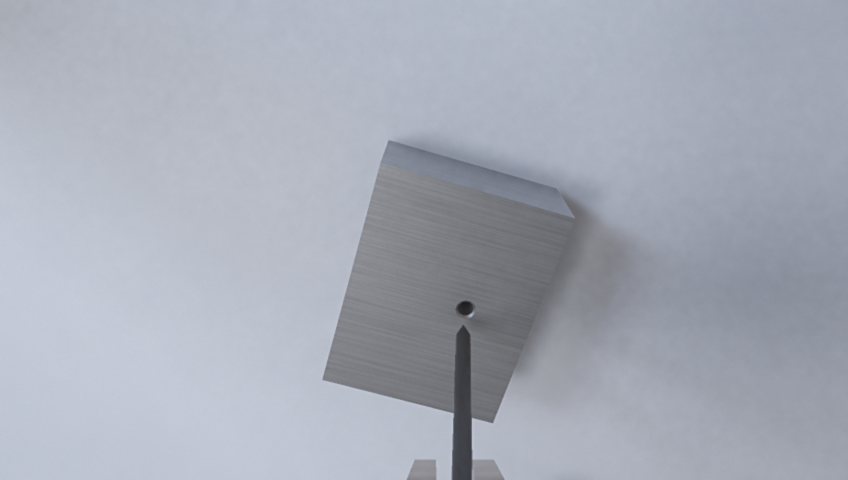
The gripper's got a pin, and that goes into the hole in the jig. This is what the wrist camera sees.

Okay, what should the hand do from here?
Swing the pin's rear end 2° to the right, pivoting on its tip. Move the pin 1.1 mm to the right and 3.9 mm toward the viewer. Then push it straight in.
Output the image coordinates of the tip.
(463,326)
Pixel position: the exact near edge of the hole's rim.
(465,302)
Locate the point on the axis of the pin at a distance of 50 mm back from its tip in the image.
(462,437)
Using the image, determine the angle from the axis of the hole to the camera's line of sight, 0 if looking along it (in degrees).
28°
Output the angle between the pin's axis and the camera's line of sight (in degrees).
28°
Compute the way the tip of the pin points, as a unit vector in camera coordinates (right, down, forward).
[0.06, -0.35, 0.94]
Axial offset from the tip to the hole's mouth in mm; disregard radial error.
2.7 mm
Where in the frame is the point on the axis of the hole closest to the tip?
(466,313)
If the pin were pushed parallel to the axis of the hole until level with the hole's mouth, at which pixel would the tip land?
(462,321)
